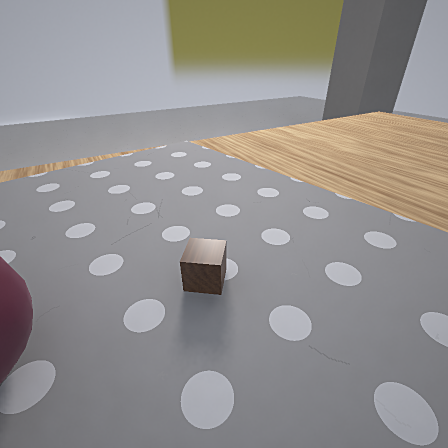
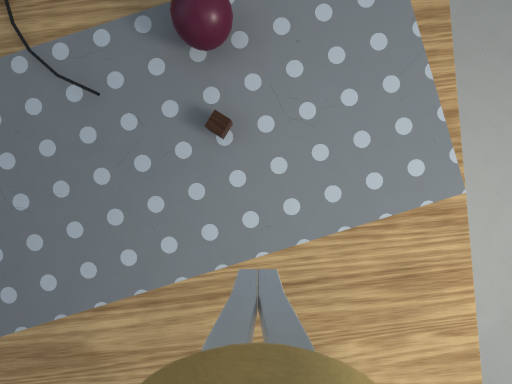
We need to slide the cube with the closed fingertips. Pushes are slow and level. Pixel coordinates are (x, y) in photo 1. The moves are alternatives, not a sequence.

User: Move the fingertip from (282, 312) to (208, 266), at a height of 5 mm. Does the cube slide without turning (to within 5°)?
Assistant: No

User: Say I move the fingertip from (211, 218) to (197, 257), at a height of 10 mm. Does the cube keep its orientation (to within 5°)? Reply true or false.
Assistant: false
